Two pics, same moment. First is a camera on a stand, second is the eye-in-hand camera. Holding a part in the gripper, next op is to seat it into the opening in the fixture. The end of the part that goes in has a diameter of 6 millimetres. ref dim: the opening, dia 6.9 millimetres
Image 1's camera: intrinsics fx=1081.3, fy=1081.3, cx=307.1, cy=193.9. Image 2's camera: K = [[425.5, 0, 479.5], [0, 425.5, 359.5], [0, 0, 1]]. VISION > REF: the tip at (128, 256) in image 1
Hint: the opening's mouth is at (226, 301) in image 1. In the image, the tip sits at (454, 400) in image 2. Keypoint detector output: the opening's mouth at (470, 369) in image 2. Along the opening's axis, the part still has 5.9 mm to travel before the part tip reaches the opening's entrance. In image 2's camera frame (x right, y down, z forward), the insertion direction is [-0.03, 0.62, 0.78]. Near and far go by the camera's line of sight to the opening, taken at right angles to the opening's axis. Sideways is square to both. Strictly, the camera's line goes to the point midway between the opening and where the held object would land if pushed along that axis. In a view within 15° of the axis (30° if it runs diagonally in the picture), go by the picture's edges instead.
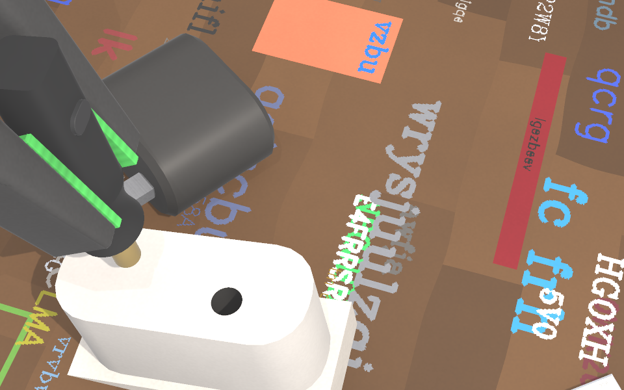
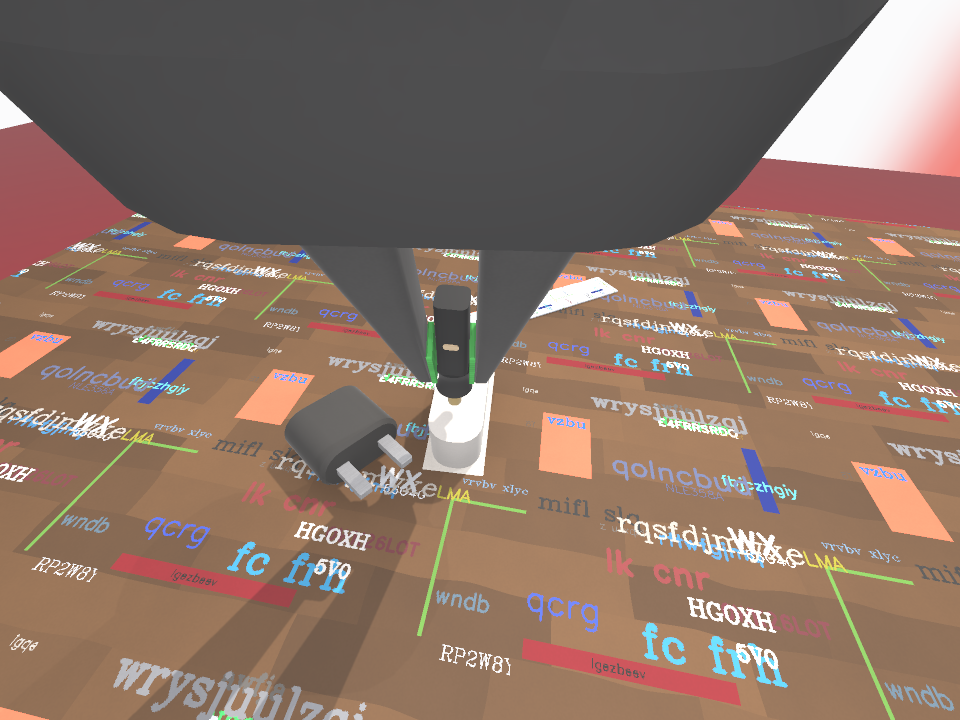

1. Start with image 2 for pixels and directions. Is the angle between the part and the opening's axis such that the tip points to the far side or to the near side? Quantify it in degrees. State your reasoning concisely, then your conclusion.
If it were straight, the part would be seen about 33° from end-on
It's seen about 33° from end-on
Its rear end leans 33 - 33 = 0°
So: 0 degrees
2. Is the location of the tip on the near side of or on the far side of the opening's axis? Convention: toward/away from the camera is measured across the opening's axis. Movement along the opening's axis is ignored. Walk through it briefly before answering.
Image 2: tip at (454, 400), opening at (470, 369)
Image 1: tip at (128, 256), opening at (226, 301)
Let g be the gap along the axis, d the offset away from image 2's camera, and s the offset to the right in image 2
s ≈ -7.5 mm
In image 2 it looks -13.9 mm out along the axis: 0.61 g + 0.79 d + 0.02 s = -13.9
In image 1 it looks 17.6 mm out along the axis: 0.53 g - 0.4 d - 0.74 s = 17.6
Solving: g = 6.1 mm, d = -22.1 mm
So: Near side
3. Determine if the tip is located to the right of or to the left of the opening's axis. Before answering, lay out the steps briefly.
Tip at (454, 400), opening at (470, 369)
Gap along the axis ≈ 5.9 mm
Pushed straight in, it lands at (454, 407)
Its miss has a component of 15.7 px left
Scale that way ≈ 2.09 px/mm
Offset = 15.7 / 2.09 = 7.5 mm
So: Left
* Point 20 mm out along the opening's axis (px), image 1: (205, 252)
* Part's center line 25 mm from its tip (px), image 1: (91, 190)
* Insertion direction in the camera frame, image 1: [0.15, 0.57, 0.81]
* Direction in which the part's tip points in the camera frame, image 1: [0.16, 0.57, 0.81]
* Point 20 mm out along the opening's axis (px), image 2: (470, 343)
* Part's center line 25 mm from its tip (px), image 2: (453, 366)
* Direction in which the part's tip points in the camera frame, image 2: [-0.03, 0.62, 0.78]
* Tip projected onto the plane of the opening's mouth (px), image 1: (135, 270)
